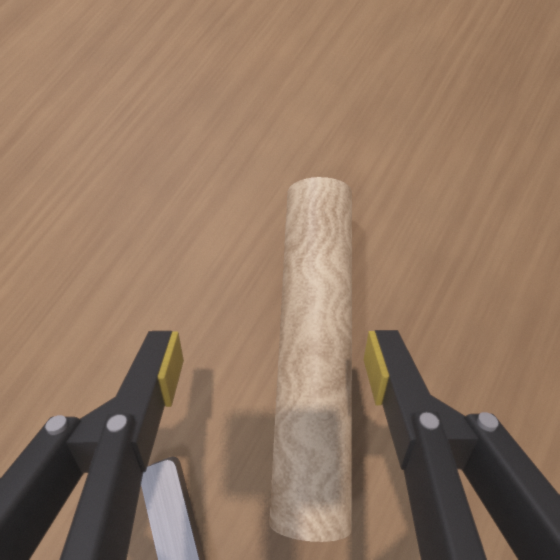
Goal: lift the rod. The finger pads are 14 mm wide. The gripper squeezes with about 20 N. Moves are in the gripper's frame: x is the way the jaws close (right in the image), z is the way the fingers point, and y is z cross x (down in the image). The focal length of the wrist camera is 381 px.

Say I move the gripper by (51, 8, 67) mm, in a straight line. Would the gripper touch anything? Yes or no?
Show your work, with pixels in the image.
Path of the gripper's tip: (273, 345) to (374, 263)
Height above the table: 83 mm to 34 mm
After 76 mm, a finger hits the rod at (301, 281).
Answer: Yes

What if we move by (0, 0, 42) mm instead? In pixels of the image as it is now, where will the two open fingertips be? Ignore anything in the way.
(200, 278) and (346, 277)

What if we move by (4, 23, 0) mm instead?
(201, 389) and (368, 388)

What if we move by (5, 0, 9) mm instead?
(199, 328) and (373, 327)

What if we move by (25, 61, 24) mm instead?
(260, 401) and (390, 400)

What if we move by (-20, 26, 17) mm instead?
(151, 361) and (303, 360)

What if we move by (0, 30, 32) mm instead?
(204, 343) and (343, 343)

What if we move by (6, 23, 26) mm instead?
(214, 341) and (359, 341)

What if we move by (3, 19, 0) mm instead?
(196, 382) and (367, 381)
